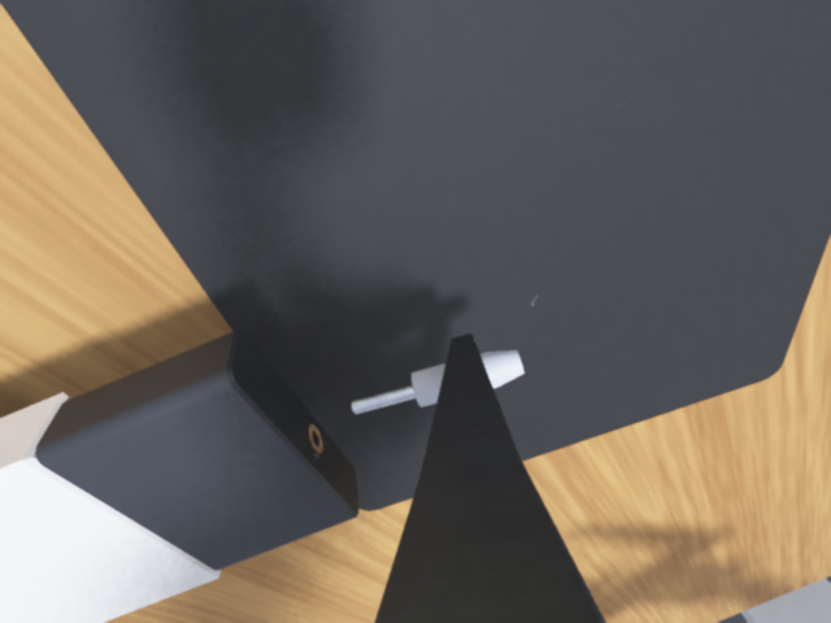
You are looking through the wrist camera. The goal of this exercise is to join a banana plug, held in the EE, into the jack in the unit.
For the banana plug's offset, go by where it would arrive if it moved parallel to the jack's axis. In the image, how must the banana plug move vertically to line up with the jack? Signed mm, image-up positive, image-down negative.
-4.1 mm

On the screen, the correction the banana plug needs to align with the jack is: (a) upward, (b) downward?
(b) downward

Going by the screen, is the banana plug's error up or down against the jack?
The error is up on the screen.

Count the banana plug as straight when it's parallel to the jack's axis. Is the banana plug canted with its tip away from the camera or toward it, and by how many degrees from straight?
Tip away from the camera, 5°

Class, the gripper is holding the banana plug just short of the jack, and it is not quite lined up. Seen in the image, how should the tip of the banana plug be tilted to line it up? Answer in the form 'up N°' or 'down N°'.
down 6°

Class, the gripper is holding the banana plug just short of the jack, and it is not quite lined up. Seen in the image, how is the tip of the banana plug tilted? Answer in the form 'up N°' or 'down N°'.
up 6°
